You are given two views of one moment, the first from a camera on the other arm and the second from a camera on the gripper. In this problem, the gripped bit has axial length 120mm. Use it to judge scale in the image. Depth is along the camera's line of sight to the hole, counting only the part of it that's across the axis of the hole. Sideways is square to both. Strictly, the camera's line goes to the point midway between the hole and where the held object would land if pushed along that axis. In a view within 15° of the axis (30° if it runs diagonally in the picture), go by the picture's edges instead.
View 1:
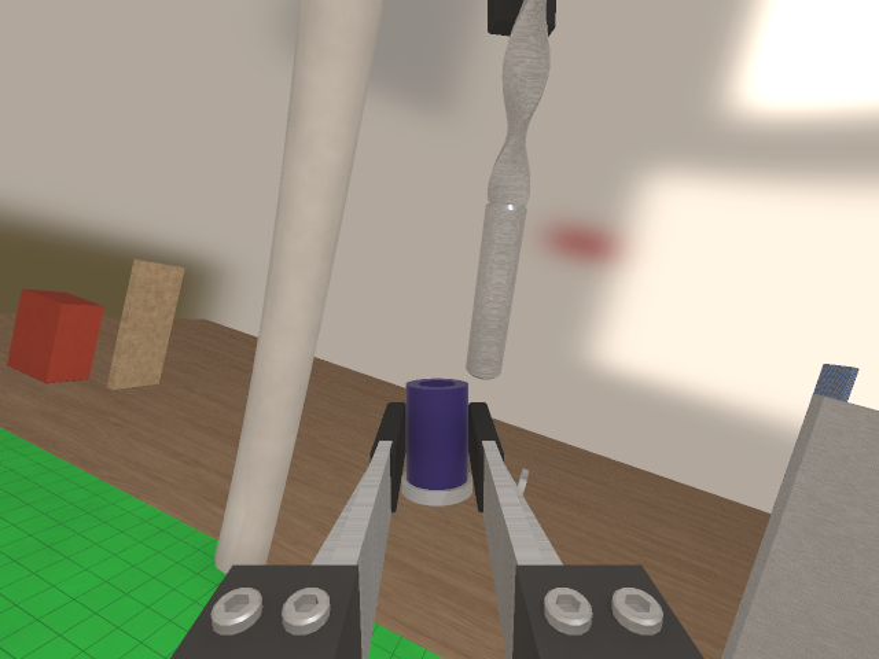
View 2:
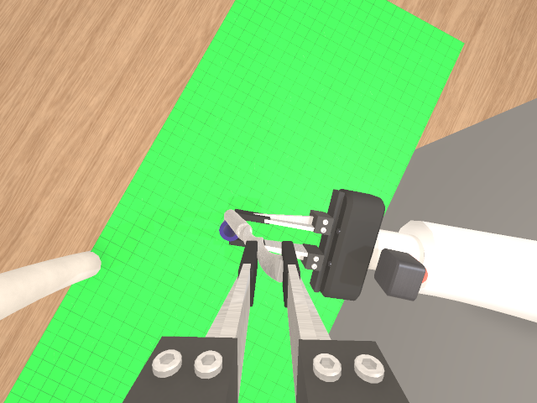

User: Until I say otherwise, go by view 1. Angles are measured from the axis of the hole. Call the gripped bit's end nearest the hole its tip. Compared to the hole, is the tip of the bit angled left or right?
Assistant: Left.
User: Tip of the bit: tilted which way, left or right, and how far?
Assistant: 6° to the left
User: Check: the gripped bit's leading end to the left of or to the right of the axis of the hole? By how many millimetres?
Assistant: Right, 15.0 mm
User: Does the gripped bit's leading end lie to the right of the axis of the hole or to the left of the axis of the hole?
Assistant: Right
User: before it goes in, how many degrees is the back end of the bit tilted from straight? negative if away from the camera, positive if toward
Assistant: +19°
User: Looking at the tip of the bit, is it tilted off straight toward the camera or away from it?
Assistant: Away
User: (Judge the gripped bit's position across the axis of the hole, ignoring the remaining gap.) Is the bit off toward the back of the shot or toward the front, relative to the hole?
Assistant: Toward the back
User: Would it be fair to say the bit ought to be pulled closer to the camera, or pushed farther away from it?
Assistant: pulled
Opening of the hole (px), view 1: [437, 383]
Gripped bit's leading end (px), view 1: [483, 372]
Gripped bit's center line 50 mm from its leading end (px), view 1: [504, 217]
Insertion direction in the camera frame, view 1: [0.00, 1.00, 0.05]
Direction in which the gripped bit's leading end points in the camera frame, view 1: [-0.08, 0.92, 0.38]
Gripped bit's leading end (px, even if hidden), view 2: [230, 215]
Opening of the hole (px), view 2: [230, 230]
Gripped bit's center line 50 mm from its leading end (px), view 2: [243, 230]
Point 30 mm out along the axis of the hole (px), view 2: [224, 241]
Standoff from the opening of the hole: 3.3 mm
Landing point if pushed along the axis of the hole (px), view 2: [230, 214]
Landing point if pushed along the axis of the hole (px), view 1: [482, 382]
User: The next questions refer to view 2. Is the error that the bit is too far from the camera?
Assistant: No
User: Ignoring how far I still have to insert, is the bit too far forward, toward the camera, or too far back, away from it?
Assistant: It's too far forward.
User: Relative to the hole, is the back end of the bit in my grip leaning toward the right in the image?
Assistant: Yes
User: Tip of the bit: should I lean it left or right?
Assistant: Right.
